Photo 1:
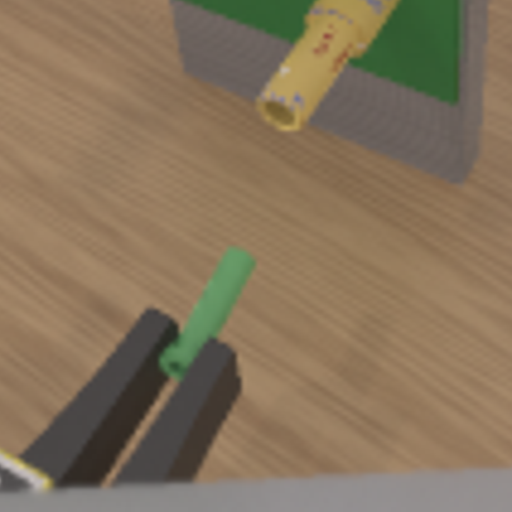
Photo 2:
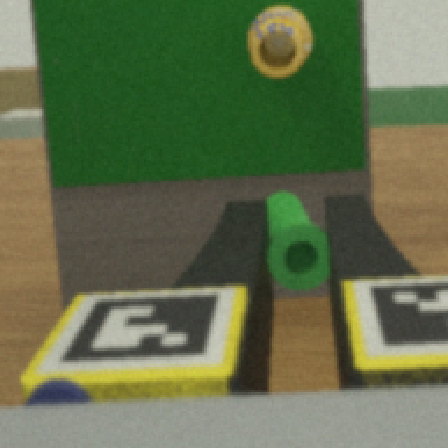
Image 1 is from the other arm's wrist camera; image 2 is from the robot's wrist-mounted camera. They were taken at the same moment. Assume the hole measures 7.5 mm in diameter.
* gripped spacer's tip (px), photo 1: (240, 258)
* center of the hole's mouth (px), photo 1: (279, 114)
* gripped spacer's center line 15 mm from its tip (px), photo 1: (210, 314)
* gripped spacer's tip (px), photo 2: (282, 211)
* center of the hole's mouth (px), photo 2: (277, 50)
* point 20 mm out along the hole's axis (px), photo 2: (275, 61)
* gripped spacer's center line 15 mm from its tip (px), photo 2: (291, 232)
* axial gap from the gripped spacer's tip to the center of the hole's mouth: 2.0 cm
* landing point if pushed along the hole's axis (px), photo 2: (284, 181)
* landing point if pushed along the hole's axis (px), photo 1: (286, 188)
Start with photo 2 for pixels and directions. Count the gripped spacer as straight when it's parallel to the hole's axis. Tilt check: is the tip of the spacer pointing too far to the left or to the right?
left
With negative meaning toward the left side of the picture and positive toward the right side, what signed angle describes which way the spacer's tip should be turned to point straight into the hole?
+6.3°
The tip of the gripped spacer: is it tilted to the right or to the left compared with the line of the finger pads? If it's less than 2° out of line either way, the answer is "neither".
left
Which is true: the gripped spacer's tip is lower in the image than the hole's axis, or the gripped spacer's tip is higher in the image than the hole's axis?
lower
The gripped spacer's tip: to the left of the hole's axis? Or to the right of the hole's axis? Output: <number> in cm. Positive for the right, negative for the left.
0.1
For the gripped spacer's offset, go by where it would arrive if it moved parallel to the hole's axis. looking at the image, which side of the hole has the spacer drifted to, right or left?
right
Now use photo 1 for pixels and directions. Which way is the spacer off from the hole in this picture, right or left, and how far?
Right, 10 mm
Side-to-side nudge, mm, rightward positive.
-10 mm
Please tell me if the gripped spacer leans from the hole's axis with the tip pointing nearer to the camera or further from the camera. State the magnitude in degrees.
6.0° further
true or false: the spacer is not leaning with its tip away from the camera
false
